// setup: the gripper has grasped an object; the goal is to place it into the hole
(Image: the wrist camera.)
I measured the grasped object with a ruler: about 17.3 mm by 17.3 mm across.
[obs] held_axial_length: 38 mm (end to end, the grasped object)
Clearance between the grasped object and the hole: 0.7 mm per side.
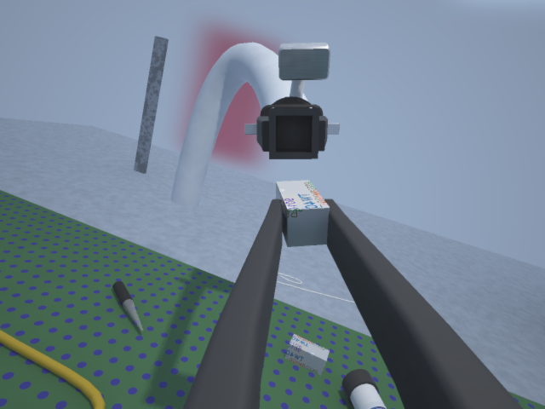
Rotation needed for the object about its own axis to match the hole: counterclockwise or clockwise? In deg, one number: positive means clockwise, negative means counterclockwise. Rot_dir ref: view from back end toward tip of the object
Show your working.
Across its tip, its midline runs from x=275, y=197 to x=308, y=195
Matched to the hole, that would run from x=275, y=197 to x=308, y=195
So it's rolled about 0°
So: 0
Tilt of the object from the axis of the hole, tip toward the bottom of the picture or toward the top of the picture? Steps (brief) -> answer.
Tip at x=292, y=196
30 mm back along its center line: x=304, y=219
If it were straight, that would be at x=293, y=213
The difference has a component of 6.9 px toward the bottom of the picture
At about 2.19 px/mm, that's 6.9 / 2.19 = 3.2 mm
Its back end leans asin(3.2 / 30) = 6° that way, so its tip points toward the top of the picture
So: Up
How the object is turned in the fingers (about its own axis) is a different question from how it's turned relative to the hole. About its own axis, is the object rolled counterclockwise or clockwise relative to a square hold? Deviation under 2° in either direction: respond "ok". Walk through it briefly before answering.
Across its tip, its midline runs from x=275, y=197 to x=308, y=195
Square in the fingers, that would run from x=275, y=197 to x=308, y=195
So it's rolled about 0°
So: ok
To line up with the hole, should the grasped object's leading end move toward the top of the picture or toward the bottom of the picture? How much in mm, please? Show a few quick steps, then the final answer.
Tip at x=292, y=196, hole at x=293, y=134
Gap along the axis ≈ 6.0 mm
Pushed straight in, it lands at x=292, y=193
Its miss has a component of 59.5 px toward the bottom of the picture
Scale that way ≈ 1.88 px/mm
Offset = 59.5 / 1.88 = 31.6 mm
So: Up, 31.6 mm
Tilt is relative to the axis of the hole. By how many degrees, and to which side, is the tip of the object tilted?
9° to the left
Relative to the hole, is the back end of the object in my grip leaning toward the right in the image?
Yes
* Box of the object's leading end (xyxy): [275, 179, 308, 212]
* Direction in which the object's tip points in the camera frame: [-0.12, -0.37, 0.92]
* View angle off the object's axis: 23°
